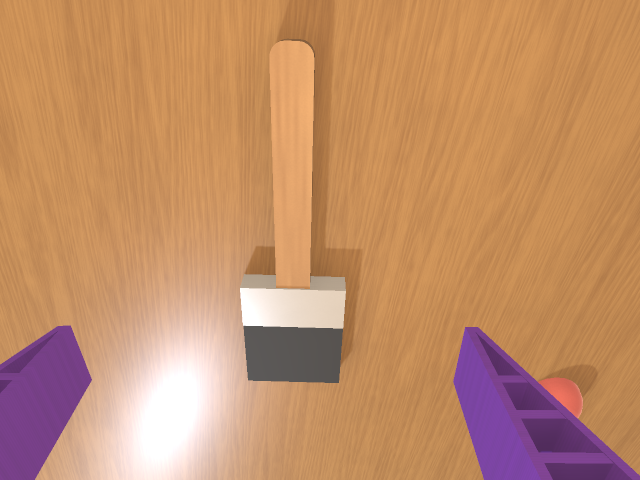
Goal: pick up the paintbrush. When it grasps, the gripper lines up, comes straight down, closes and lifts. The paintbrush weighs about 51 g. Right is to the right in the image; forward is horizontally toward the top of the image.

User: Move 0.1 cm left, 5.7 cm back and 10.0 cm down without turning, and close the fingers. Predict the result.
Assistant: The fingers miss it, and close on air.

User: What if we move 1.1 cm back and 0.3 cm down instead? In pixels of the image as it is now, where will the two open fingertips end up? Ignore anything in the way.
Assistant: (100, 377) and (448, 378)

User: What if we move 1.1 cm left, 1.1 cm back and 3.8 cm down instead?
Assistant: (117, 294) and (385, 295)

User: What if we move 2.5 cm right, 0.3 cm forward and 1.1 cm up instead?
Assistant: (172, 384) and (601, 386)
